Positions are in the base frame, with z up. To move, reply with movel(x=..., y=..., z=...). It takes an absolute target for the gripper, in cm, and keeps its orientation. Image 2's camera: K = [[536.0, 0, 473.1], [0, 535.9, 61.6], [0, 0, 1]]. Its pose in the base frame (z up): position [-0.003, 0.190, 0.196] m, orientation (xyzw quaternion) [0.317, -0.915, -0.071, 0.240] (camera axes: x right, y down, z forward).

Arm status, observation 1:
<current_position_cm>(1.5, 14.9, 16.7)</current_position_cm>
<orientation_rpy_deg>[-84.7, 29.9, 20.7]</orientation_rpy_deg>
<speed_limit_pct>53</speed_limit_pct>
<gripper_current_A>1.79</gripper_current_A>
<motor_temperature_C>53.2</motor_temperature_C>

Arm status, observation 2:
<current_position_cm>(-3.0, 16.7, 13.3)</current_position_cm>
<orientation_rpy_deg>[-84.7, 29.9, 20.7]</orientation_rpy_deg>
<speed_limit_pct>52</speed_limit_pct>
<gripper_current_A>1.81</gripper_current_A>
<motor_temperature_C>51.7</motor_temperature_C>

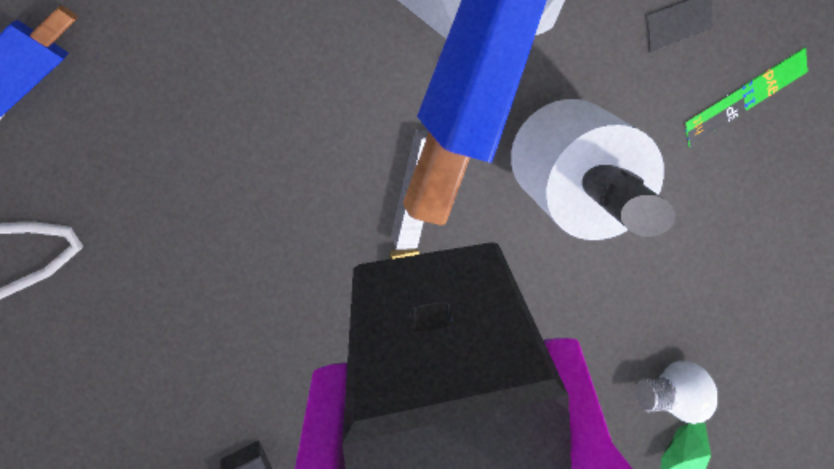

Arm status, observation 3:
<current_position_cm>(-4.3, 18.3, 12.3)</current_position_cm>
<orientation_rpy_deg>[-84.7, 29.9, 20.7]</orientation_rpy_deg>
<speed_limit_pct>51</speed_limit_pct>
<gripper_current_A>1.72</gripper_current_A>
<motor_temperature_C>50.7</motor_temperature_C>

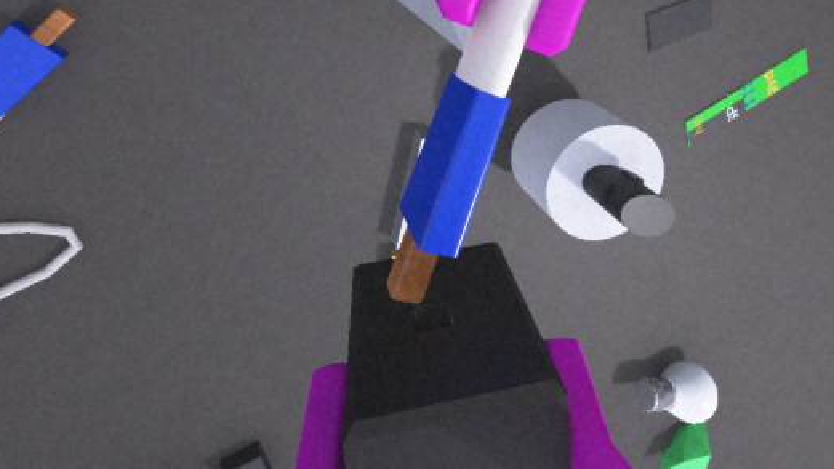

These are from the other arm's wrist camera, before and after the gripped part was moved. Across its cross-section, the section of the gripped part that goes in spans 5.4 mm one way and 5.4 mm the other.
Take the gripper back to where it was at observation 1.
movel(x=1.5, y=14.9, z=16.7)
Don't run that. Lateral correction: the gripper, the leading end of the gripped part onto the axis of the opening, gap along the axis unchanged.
movel(x=-4.5, y=18.0, z=12.6)
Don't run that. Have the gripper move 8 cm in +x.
movel(x=3.7, y=18.3, z=12.3)
